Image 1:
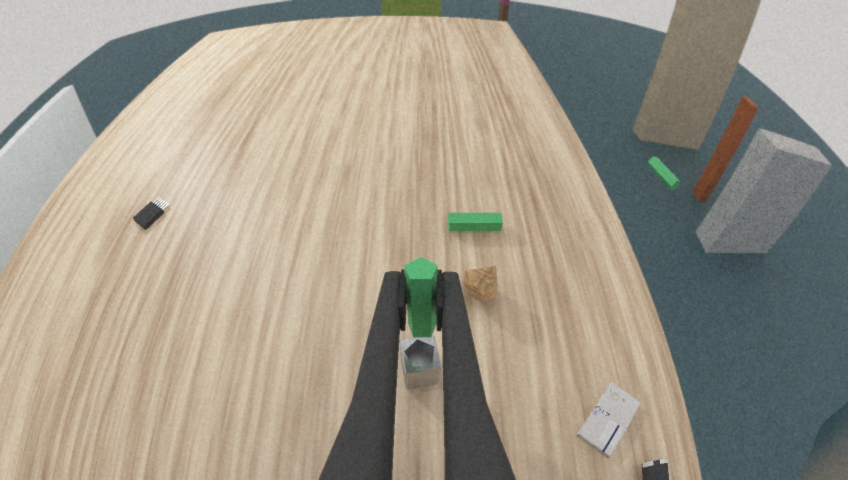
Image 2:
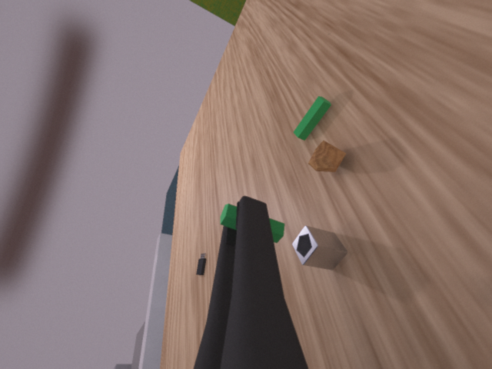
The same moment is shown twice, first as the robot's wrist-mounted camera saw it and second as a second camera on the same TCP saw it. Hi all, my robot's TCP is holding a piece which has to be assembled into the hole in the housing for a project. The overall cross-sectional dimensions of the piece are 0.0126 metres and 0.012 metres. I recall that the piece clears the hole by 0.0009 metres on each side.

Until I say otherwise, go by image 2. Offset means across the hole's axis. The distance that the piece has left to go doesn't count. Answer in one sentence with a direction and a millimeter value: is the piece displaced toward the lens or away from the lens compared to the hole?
It is displaced 3 mm away from the lens.
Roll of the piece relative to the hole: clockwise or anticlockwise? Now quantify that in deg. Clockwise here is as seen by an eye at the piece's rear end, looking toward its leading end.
Clockwise, 12.2°
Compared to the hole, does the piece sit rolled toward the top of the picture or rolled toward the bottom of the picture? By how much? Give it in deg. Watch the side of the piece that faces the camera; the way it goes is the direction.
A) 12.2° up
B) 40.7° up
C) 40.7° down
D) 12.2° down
D
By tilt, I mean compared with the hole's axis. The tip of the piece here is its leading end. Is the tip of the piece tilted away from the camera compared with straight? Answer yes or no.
no
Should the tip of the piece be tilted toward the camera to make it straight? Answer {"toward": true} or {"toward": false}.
{"toward": false}
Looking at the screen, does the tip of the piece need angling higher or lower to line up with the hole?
Higher
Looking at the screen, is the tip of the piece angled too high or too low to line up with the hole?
Too low
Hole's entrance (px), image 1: (420, 353)
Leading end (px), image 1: (422, 327)
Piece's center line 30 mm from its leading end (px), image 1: (421, 280)
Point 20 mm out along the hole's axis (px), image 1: (421, 334)
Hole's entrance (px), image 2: (303, 244)
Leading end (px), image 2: (279, 232)
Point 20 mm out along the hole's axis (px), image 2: (276, 238)
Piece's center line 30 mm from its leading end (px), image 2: (233, 216)
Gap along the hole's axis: 17 mm
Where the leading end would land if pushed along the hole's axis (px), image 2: (302, 237)
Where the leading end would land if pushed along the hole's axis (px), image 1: (421, 344)
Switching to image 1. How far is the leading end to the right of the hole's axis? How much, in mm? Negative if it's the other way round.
0
